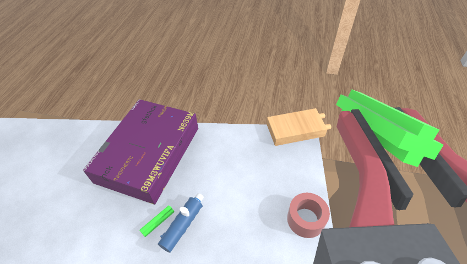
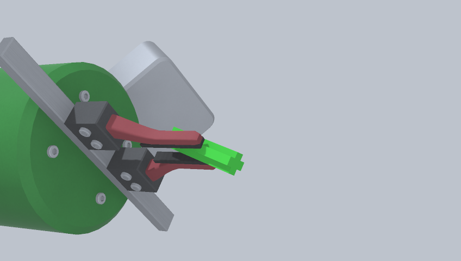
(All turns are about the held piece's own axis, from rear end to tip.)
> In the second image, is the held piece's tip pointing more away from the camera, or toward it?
Toward
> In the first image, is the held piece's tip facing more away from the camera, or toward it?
Away
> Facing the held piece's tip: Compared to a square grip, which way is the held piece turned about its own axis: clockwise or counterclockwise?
Counterclockwise
